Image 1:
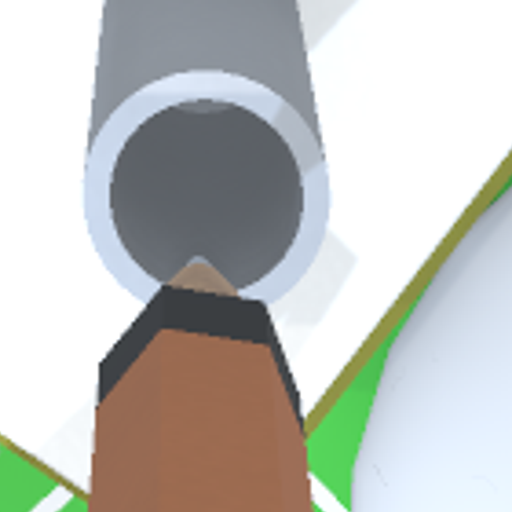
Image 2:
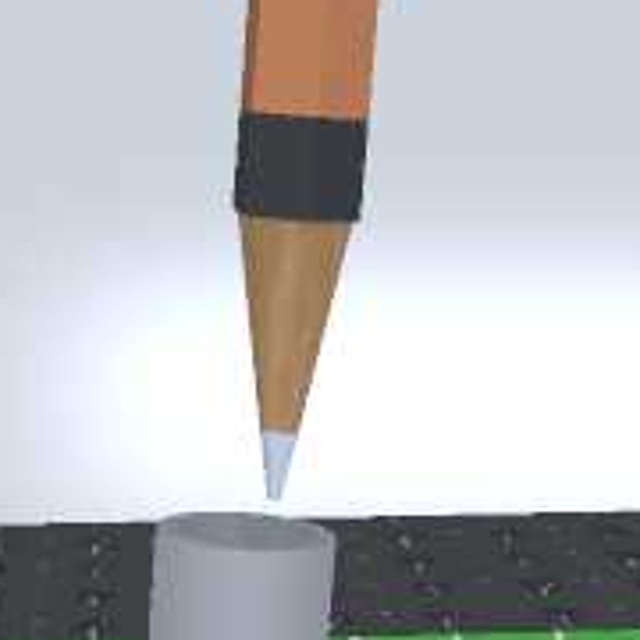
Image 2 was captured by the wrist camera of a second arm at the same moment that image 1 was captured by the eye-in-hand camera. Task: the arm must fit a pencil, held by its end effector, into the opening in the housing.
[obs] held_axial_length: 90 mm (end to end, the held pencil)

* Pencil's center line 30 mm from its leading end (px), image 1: (201, 450)
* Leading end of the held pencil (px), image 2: (273, 499)

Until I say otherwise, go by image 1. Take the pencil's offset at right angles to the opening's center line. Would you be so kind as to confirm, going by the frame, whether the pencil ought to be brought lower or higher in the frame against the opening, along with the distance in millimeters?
Higher, 3 mm
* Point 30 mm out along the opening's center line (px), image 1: (212, 368)
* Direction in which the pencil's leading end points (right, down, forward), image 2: [-0.08, 0.98, 0.18]
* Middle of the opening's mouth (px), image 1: (206, 198)
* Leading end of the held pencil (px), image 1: (197, 265)
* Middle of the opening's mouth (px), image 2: (246, 530)
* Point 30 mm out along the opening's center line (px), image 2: (278, 105)
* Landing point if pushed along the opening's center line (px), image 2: (270, 538)
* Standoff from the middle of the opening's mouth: 3 mm
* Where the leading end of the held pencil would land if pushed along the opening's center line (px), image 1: (197, 250)

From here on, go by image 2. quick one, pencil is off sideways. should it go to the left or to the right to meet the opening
to the left

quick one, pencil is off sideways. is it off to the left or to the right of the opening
to the right

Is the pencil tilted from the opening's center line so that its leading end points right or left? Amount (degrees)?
0°
